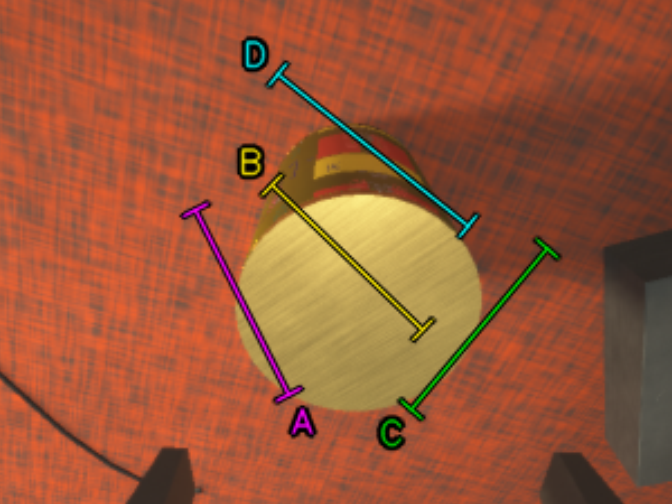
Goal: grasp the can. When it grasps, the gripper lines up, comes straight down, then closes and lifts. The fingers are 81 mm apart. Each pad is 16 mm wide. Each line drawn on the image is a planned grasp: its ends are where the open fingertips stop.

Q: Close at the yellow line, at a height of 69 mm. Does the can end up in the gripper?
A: Yes
